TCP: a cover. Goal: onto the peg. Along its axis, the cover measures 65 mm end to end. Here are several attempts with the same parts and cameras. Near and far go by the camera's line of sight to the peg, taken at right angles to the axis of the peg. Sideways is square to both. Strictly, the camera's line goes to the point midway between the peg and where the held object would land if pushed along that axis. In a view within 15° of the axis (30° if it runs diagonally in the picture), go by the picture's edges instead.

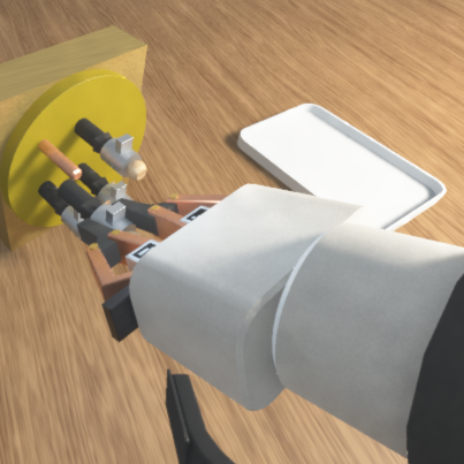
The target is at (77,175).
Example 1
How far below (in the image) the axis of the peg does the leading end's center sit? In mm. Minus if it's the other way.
11.0
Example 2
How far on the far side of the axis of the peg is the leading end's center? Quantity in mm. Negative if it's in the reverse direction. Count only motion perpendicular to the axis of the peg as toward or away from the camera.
-2.1
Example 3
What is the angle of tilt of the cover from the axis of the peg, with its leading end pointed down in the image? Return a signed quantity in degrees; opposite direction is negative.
3
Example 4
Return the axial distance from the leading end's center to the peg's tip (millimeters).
0.5 mm

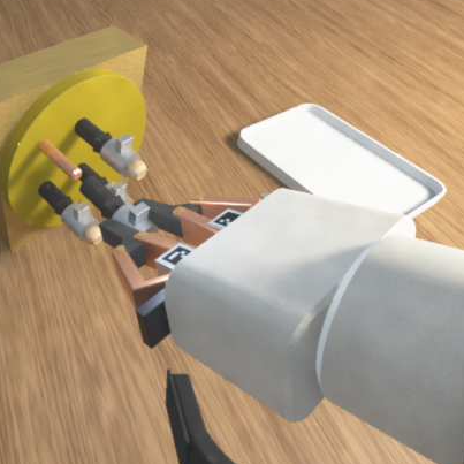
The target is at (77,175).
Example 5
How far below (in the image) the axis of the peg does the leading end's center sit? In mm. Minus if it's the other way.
0.0
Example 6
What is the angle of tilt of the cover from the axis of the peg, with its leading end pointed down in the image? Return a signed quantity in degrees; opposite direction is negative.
0
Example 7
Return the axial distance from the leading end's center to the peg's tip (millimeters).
10.1 mm

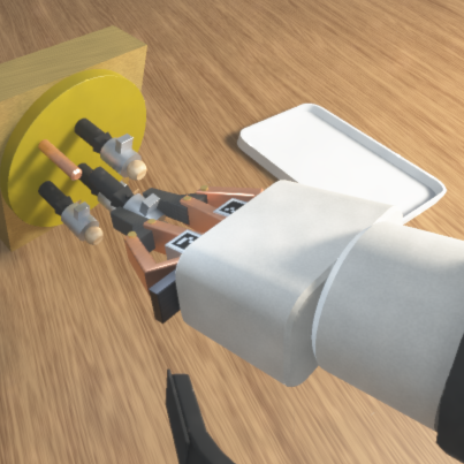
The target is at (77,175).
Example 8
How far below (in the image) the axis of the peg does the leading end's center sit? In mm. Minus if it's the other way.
-8.2
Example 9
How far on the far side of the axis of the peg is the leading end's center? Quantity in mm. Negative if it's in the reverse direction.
10.0
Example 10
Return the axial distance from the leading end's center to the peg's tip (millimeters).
2.7 mm

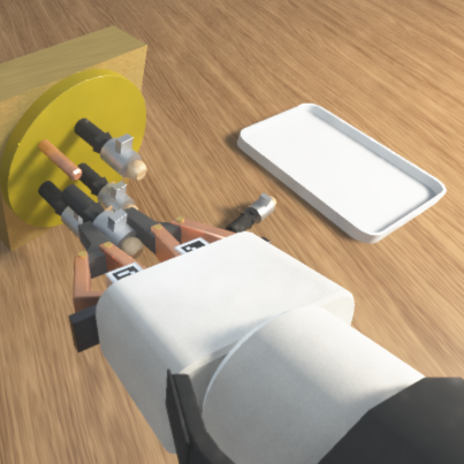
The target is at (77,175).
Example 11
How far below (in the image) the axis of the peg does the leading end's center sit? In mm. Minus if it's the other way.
12.2
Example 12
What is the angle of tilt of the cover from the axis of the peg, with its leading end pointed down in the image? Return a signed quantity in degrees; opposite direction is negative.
2
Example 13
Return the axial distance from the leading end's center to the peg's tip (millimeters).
0.4 mm

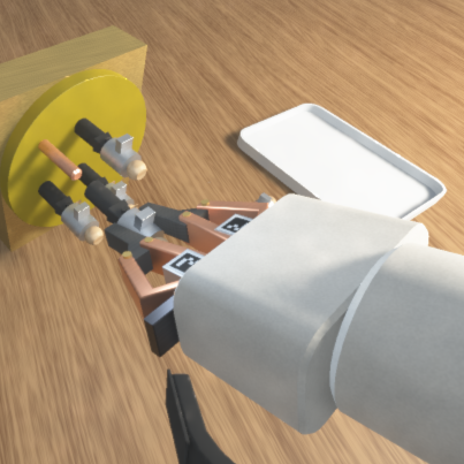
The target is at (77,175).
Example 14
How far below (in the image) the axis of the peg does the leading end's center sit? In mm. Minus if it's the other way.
0.0
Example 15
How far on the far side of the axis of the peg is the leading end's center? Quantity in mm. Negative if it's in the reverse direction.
0.0
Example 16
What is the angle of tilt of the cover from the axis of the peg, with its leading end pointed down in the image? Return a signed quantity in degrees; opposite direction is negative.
0
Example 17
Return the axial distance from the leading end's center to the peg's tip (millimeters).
15.0 mm

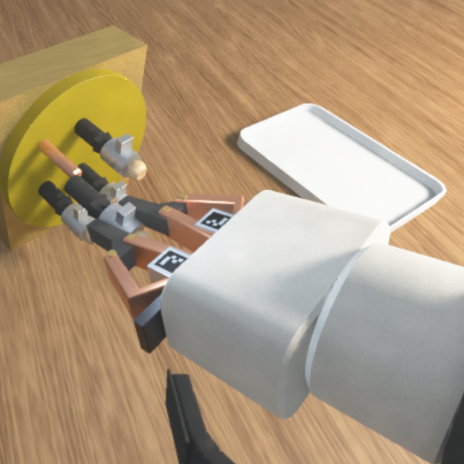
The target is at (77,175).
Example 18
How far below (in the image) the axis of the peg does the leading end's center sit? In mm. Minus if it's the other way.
6.2
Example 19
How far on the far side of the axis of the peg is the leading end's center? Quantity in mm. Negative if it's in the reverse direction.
-4.0
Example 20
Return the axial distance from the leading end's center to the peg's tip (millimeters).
3.2 mm

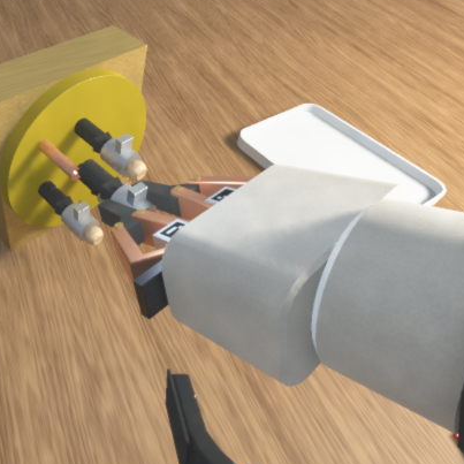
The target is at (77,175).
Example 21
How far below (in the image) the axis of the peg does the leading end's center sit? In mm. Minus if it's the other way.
-7.6
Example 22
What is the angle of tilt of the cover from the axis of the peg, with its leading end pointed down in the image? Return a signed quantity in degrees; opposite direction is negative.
0
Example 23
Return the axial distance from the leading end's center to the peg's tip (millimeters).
2.2 mm

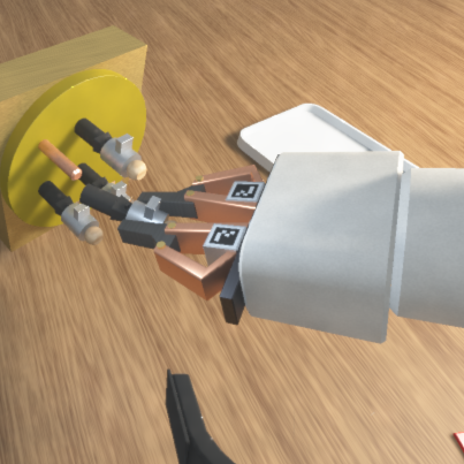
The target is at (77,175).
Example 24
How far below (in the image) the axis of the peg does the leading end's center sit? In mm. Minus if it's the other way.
5.4
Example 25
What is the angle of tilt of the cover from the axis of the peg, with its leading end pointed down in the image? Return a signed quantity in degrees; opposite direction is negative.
18
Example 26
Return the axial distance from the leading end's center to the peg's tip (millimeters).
12.1 mm
